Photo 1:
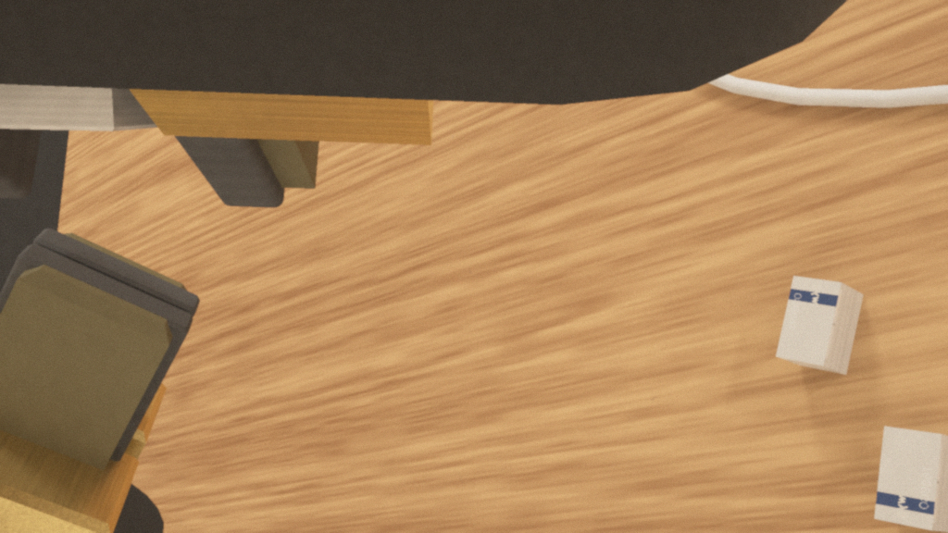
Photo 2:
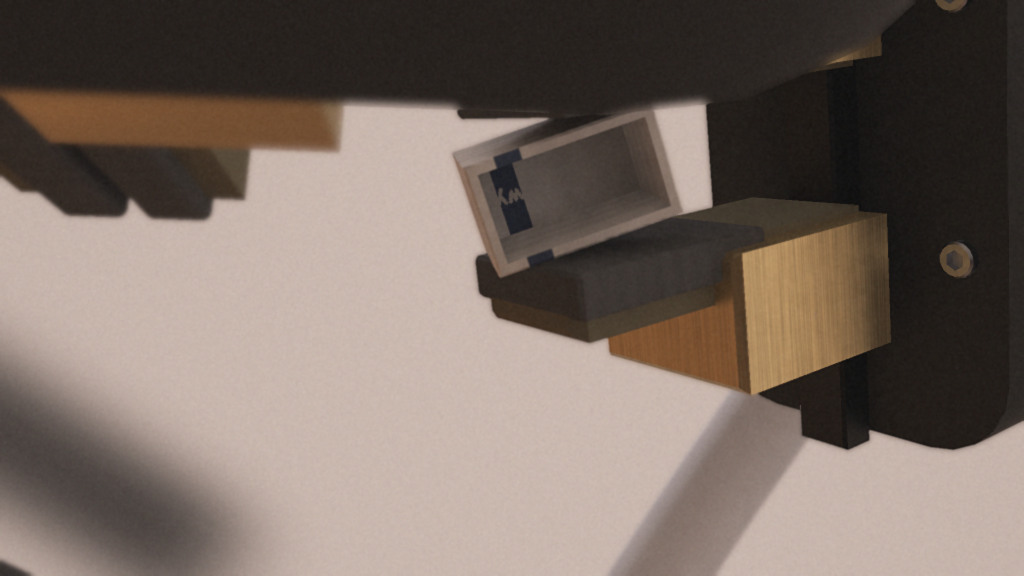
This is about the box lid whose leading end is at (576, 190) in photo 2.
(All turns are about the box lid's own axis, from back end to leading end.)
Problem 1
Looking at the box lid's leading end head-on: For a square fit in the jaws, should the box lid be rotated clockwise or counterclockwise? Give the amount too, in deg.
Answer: clockwise, 12.1°
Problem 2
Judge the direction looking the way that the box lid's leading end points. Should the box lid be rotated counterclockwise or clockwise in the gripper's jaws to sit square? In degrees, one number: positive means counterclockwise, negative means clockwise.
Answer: 12.1
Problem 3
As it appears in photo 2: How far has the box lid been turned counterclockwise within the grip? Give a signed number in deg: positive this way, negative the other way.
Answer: 12.1
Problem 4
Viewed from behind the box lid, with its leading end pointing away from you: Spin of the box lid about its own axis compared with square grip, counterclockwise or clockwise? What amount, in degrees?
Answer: clockwise, 12.1°
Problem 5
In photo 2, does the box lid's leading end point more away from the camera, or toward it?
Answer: toward
